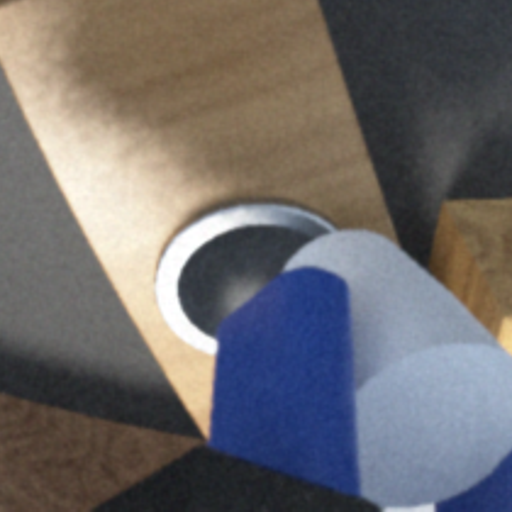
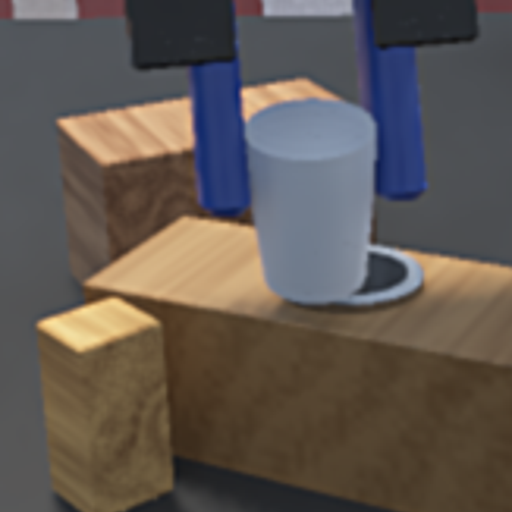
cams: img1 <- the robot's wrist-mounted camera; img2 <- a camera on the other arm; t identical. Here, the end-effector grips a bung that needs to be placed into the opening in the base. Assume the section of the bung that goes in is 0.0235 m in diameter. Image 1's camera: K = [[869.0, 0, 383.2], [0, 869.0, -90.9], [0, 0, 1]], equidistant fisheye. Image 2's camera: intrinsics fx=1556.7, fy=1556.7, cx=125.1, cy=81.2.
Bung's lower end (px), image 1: (343, 290)
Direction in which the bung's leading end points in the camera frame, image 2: [0.08, 0.89, 0.44]
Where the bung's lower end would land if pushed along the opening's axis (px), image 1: (338, 275)
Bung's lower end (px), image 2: (314, 274)
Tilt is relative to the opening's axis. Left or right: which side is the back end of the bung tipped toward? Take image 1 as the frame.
Right
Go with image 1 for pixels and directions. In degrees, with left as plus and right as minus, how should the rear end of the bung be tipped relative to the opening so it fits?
+8.1°
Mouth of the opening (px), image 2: (349, 271)
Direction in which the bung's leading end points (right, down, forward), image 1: [-0.34, -0.12, 0.93]
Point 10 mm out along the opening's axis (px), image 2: (347, 226)
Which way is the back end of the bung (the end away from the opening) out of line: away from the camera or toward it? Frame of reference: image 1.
Toward it
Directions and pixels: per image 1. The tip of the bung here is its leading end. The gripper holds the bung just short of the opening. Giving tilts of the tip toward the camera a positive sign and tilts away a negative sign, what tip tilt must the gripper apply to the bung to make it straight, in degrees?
+6.3°
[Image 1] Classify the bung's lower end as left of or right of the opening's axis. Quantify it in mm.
Right, 12 mm
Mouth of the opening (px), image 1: (257, 289)
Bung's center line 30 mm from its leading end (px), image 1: (423, 416)
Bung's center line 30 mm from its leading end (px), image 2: (309, 141)
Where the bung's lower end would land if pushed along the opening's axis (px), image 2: (314, 292)
